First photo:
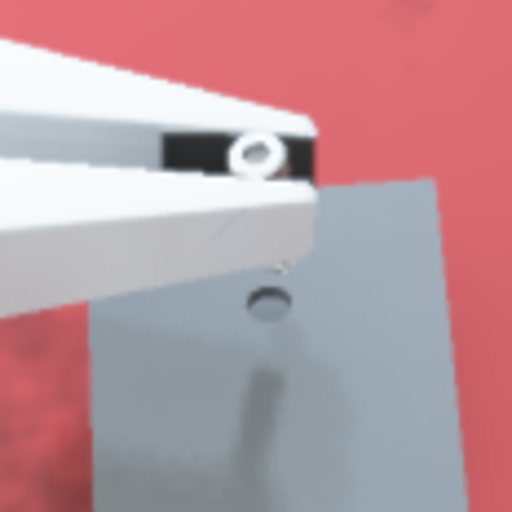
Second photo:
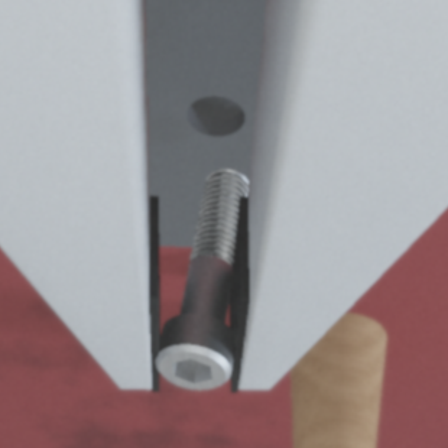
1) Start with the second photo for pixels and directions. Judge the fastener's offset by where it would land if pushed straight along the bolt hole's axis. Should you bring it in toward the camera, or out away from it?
In toward the camera
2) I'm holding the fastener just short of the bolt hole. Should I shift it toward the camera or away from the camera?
I should shift it toward the camera.
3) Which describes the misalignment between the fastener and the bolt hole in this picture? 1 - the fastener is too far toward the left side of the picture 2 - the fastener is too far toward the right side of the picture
2
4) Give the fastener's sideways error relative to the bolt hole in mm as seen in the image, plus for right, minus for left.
+2.0 mm
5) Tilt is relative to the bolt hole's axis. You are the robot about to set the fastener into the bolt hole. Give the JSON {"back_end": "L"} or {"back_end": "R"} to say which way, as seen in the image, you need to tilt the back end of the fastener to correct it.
{"back_end": "R"}
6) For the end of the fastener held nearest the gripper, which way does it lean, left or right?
left
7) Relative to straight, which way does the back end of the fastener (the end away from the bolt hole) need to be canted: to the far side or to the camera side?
Far side
